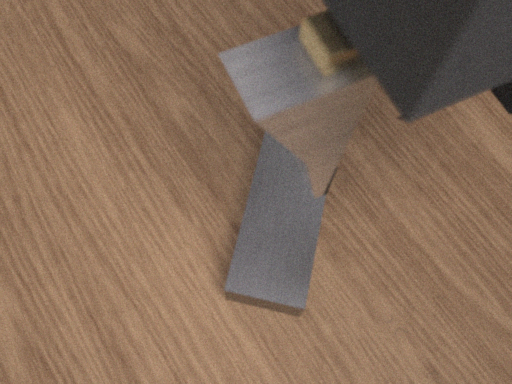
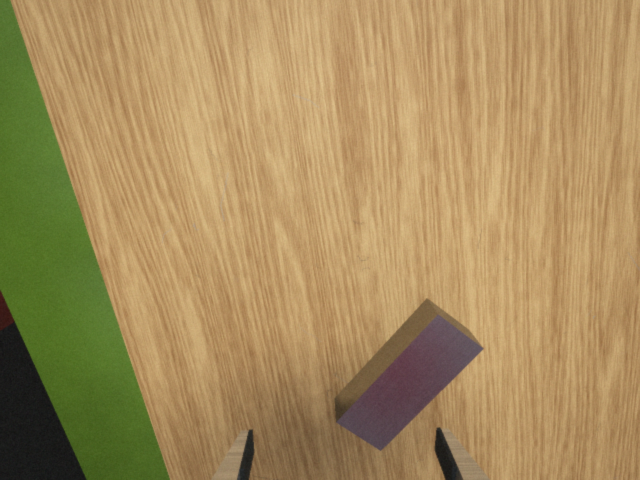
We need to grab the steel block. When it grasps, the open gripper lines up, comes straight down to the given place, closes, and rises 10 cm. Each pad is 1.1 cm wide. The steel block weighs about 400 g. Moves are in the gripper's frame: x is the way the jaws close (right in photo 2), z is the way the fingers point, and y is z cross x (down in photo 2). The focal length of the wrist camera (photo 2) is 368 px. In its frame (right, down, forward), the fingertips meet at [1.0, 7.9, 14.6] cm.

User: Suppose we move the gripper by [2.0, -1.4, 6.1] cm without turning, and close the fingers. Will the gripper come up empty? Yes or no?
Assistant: Yes

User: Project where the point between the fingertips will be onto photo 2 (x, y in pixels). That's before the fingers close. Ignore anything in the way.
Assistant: [374, 329]
